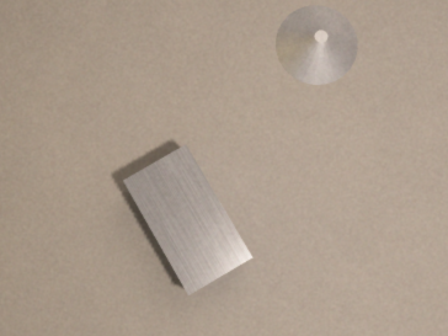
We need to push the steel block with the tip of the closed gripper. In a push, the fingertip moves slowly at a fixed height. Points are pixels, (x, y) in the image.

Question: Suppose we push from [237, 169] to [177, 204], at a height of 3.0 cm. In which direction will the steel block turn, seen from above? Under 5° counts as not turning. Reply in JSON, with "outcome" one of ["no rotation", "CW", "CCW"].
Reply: {"outcome": "CCW"}
